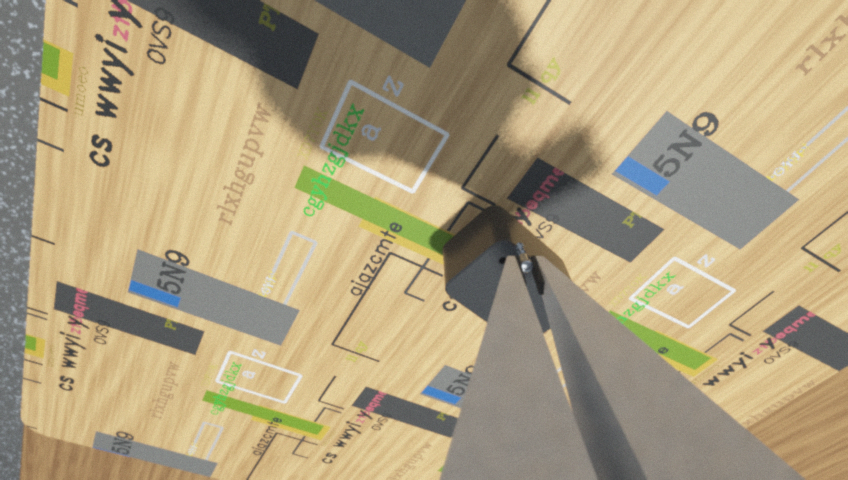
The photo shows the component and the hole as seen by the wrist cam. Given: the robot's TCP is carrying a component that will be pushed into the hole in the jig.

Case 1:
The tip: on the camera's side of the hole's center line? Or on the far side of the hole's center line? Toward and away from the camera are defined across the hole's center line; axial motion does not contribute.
camera's side
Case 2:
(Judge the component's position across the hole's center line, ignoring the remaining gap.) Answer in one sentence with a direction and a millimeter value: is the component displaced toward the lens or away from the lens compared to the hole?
It is displaced 7 mm toward the lens.
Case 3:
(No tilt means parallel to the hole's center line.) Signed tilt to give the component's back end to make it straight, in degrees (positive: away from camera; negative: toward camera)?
+10°
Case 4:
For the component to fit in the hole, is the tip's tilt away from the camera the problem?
Yes
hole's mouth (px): (503, 261)
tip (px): (519, 245)
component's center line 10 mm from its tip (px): (523, 257)
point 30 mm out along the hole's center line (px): (516, 312)
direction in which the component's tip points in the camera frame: [0.05, -0.42, 0.91]
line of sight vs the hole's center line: 38°
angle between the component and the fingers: 1°
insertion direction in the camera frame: [0.00, -0.56, 0.83]
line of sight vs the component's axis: 27°
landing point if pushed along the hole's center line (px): (518, 242)
